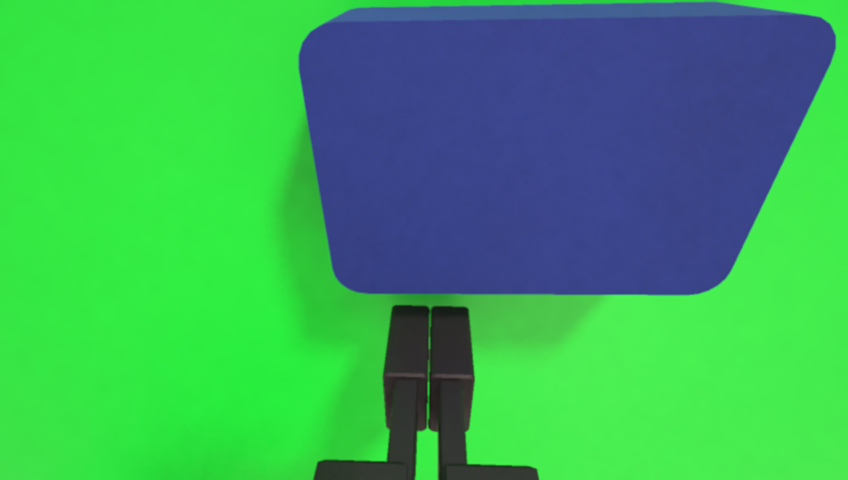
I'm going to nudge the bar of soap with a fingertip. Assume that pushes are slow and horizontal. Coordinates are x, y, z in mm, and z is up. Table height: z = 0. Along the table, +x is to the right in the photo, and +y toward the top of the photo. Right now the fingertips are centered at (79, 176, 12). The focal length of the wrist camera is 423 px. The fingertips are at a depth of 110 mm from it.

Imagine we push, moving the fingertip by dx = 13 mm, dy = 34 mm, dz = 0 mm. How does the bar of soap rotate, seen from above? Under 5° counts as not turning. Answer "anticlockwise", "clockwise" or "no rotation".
no rotation
